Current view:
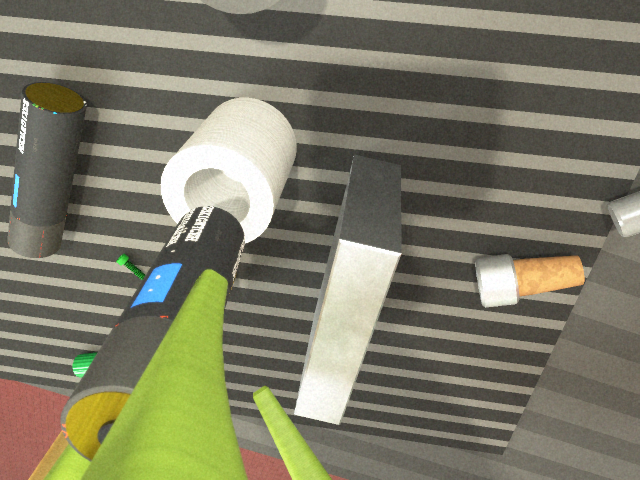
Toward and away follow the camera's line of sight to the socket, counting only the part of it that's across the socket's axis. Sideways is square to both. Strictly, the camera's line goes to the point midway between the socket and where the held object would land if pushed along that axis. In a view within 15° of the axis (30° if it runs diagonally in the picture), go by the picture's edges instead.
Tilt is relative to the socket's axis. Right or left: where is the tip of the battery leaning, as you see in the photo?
left

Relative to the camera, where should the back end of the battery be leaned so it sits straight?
Away from the camera

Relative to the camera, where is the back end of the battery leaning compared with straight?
Toward the camera

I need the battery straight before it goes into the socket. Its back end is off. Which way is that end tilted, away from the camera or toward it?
Toward the camera.

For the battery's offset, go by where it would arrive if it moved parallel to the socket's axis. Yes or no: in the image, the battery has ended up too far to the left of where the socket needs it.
No

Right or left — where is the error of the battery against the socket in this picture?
Right

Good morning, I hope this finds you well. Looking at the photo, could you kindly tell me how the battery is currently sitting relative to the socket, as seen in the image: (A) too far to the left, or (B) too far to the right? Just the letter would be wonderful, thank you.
B

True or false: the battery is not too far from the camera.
False
